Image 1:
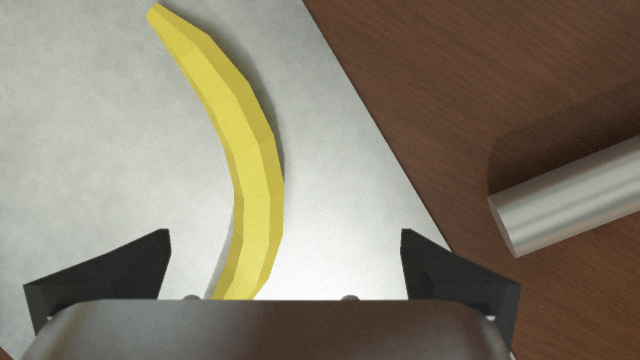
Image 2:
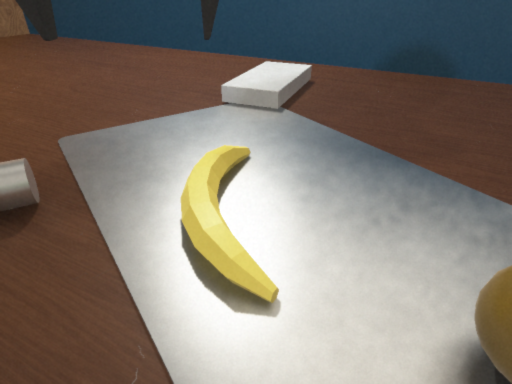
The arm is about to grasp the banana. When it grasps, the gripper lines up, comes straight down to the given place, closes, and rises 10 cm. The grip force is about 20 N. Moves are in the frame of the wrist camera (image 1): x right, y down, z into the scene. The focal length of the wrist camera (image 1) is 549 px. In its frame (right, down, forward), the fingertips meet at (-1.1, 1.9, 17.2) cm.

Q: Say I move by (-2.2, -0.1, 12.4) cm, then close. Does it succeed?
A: Yes.

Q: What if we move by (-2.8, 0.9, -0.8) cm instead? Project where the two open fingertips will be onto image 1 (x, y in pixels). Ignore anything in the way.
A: (70, 273) and (312, 272)

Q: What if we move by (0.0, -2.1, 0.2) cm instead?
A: (171, 173) and (399, 173)

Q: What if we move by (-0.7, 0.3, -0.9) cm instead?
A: (137, 254) and (379, 254)

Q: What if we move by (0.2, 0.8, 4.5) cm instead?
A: (207, 248) and (389, 248)

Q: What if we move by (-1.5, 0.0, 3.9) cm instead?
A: (160, 229) and (347, 229)

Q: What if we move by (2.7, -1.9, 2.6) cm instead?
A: (265, 180) and (465, 180)
